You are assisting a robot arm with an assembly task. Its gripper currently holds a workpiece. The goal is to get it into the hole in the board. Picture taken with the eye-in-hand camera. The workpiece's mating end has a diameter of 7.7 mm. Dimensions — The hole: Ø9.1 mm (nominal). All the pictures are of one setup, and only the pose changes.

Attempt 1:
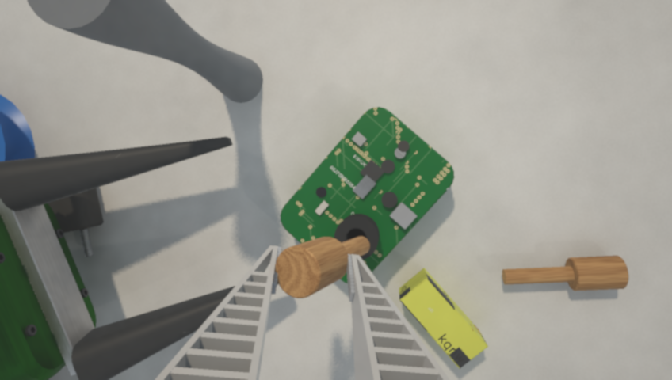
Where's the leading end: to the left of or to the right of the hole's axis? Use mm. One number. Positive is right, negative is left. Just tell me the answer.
3
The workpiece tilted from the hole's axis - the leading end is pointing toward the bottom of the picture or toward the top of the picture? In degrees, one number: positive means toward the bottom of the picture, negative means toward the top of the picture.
0
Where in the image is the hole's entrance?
(356, 238)
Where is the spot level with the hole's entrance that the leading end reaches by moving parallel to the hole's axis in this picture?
(363, 239)
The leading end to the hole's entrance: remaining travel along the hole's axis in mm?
Unclear from nearly end-on: probably 0 to 18 mm. A side view would help.

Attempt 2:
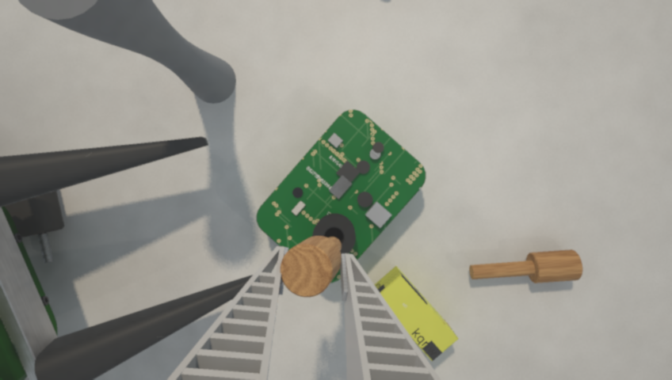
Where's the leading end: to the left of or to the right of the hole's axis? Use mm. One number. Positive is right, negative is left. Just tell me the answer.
0
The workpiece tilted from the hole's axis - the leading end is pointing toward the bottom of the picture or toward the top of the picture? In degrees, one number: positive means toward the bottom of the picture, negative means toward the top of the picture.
1
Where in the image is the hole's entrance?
(333, 237)
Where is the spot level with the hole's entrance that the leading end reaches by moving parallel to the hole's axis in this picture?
(333, 240)
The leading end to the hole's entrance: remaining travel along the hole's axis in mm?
Unclear from nearly end-on: probably 0 to 19 mm. A side view would help.

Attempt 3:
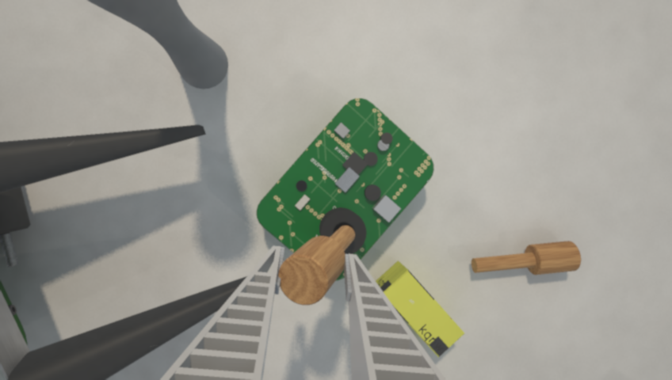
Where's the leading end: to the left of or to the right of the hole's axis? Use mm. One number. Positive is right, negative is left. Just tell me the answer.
0
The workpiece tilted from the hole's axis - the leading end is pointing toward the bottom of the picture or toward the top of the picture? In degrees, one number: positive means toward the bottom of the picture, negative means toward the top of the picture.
-7
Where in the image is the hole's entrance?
(343, 233)
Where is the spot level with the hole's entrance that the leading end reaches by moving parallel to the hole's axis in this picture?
(344, 232)
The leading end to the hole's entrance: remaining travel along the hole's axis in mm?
Unclear from nearly end-on: probably 0 to 10 mm. A side view would help.

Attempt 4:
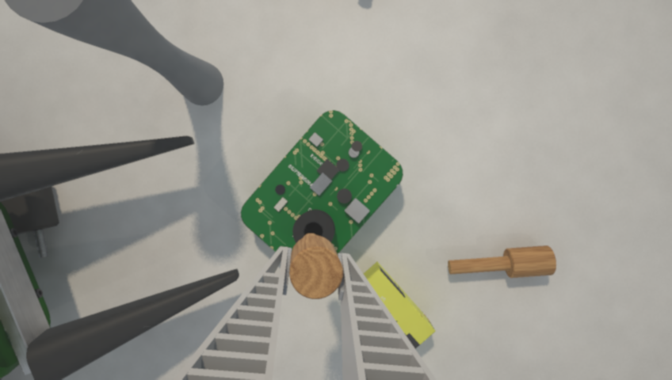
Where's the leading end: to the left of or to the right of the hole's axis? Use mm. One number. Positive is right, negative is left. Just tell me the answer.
1
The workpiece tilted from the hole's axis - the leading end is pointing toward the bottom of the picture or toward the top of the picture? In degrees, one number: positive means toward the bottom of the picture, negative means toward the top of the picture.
-2
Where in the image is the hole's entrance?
(313, 231)
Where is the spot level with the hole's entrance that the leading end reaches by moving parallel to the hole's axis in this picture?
(315, 235)
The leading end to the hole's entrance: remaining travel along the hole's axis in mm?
Unclear from nearly end-on: probably 6 to 28 mm. A side view would help.

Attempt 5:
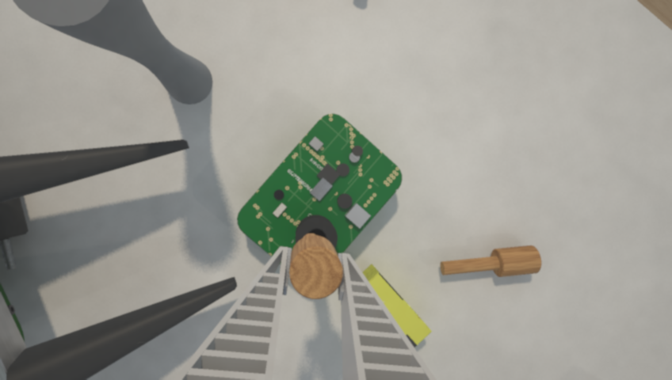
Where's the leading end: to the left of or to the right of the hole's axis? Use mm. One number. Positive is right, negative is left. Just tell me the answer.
-3
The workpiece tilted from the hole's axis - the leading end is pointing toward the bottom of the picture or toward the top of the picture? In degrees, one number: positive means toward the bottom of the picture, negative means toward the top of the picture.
0
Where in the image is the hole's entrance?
(316, 238)
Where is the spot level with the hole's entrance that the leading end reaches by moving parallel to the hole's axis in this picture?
(309, 235)
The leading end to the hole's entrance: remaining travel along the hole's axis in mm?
Unclear from nearly end-on: probably 3 to 25 mm. A side view would help.

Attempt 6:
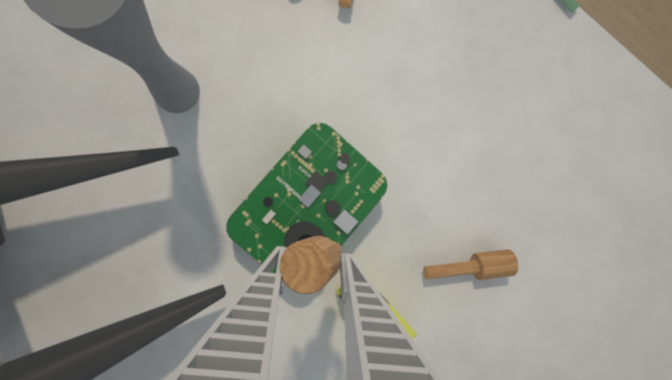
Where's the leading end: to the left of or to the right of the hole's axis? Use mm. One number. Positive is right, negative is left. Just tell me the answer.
9
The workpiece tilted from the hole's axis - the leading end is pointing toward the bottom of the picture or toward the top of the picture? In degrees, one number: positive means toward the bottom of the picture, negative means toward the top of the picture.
3
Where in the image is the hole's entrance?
(306, 244)
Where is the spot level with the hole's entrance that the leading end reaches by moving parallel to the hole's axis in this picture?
(324, 242)
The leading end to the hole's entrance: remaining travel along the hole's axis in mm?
Unclear from nearly end-on: probably 9 to 31 mm. A side view would help.
